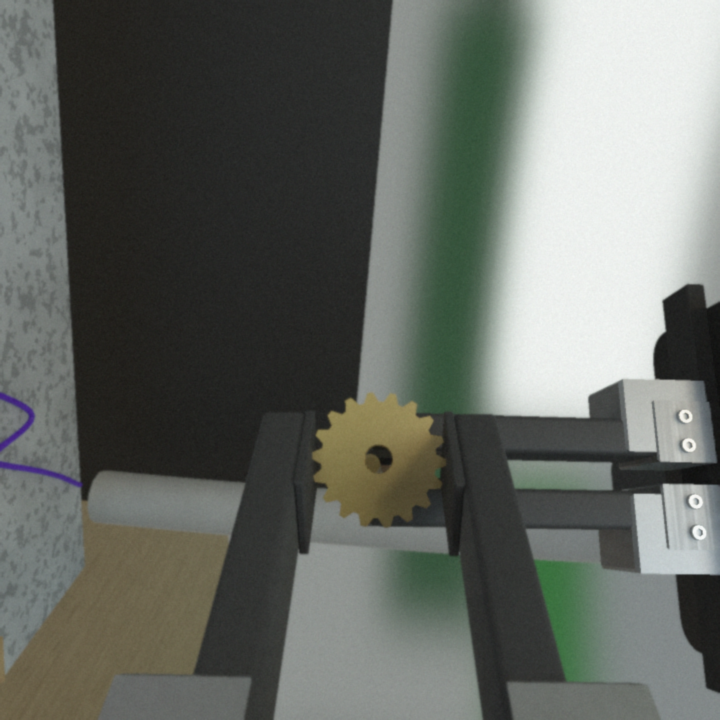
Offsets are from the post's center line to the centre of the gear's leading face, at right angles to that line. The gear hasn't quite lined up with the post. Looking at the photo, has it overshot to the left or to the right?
It has overshot to the right.

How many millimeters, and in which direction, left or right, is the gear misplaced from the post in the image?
2.3 mm, right

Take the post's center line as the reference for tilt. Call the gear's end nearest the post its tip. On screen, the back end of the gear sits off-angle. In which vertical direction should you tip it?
Up

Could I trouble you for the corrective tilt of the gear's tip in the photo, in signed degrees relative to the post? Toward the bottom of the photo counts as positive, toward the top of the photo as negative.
+5.5°

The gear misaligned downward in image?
No

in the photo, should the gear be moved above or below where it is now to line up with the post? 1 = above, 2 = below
2
